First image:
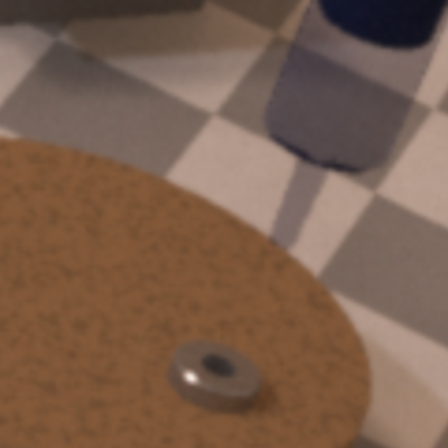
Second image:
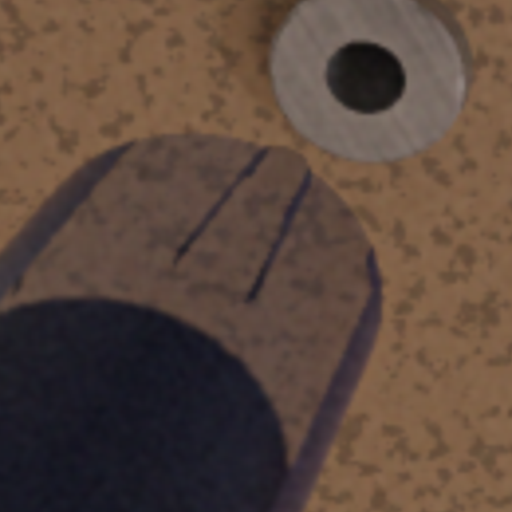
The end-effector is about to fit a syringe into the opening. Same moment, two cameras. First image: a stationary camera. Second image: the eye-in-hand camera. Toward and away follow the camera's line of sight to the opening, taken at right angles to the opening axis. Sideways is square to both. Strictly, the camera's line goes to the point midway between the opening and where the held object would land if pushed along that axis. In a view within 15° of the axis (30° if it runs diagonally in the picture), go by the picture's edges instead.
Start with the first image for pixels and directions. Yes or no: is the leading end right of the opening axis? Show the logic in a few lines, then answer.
Leading end at (281, 241), opening at (219, 366)
Gap along the axis ≈ 23.2 mm
Pushed straight in, it lands at (225, 370)
Its miss has a component of 7.3 px right
Scale that way ≈ 7.01 px/mm
Offset = 7.3 / 7.01 = 1.0 mm
Answer: yes

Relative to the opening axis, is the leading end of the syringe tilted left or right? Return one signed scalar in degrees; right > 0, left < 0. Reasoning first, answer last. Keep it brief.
Leading end at (281, 241)
30 mm back along its center line: (354, 67)
If it were straight, that would be at (358, 64)
The difference has a component of 2.6 px left
At about 7.43 px/mm, that's 2.6 / 7.43 = 0.3 mm
Its back end leans asin(0.3 / 30) = 1° that way, so its leading end points right
Answer: 1

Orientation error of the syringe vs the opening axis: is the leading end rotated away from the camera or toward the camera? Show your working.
If it were straight, the syringe would be seen about 61° from end-on
It's seen about 59° from end-on
Its back end leans 61 - 59 = 2° toward the camera, so its leading end points away from the camera
Answer: away

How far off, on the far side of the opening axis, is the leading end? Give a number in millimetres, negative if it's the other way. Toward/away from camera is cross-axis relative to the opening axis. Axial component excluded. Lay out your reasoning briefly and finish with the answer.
The first image: leading end at (281, 241), opening at (219, 366)
The second image: leading end at (279, 174), opening at (365, 77)
Let g be the gap along the axis, d the offset away from the first image's camera, and s the offset to the right in the first image
s ≈ 1.0 mm
In the first image it looks 19.8 mm out along the axis: 0.86 g + 0.51 d = 19.8
In the second image it looks 7.7 mm out along the axis: 0.37 g + 0.79 d - 0.49 s = 7.7
Solving: g = 23.4 mm, d = -0.6 mm
Answer: -0.6

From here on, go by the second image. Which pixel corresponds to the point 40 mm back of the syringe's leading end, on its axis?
(88, 476)

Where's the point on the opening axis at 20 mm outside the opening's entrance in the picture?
(294, 173)

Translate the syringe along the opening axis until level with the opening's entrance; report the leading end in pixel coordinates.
(363, 62)
